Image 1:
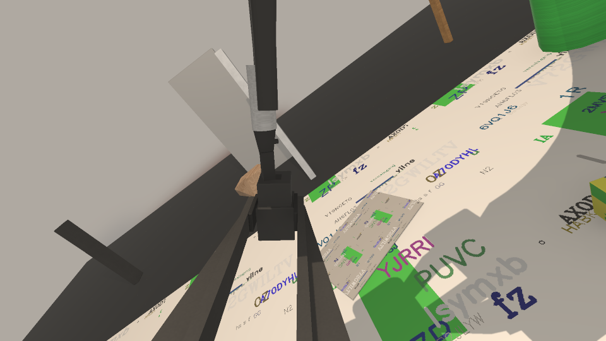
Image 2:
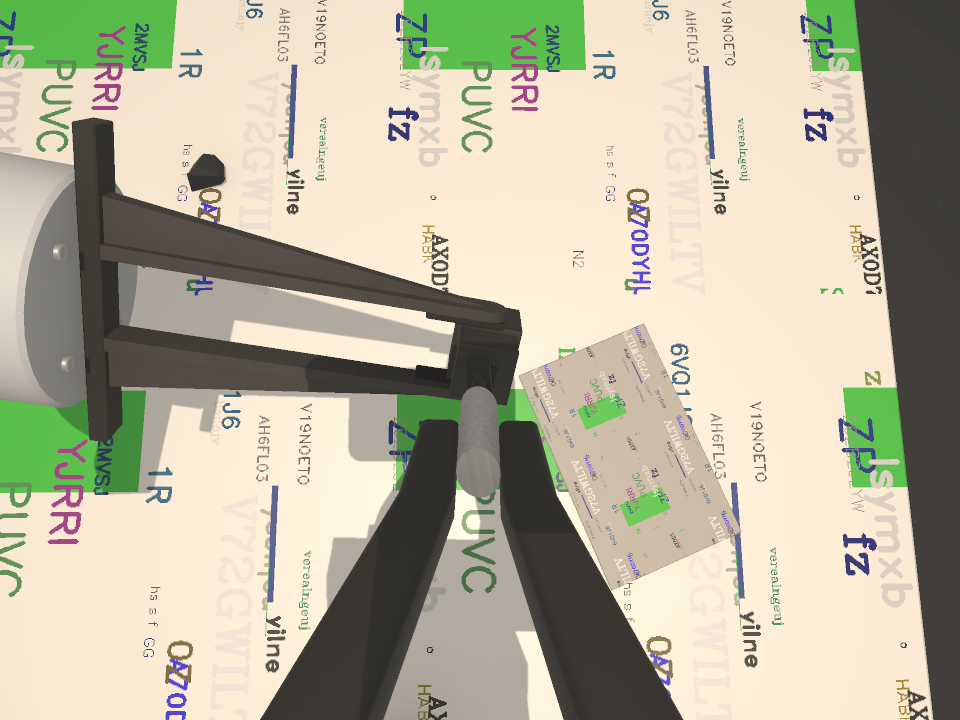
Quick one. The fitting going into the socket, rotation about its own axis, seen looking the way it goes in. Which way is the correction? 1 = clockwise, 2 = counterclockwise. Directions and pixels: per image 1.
1
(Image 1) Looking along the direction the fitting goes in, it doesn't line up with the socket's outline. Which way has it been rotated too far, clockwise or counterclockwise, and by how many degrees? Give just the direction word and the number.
counterclockwise 19
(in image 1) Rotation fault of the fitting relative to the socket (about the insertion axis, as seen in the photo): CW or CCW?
CCW
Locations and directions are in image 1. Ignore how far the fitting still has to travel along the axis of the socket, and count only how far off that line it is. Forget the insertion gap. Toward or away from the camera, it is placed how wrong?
Too much toward the camera
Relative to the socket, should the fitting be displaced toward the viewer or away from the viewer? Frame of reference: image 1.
Away from the viewer
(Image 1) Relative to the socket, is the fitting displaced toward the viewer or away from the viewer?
Toward the viewer
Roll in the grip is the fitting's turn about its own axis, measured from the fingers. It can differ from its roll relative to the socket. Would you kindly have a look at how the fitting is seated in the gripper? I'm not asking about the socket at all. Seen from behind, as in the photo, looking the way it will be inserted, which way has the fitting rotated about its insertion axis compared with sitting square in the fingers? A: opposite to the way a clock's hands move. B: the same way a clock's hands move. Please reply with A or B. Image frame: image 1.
A
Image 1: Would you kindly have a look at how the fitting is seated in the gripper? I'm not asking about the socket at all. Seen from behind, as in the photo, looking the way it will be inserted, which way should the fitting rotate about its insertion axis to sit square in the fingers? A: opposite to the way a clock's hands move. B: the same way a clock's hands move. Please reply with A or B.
B
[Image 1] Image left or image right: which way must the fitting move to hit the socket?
Image right
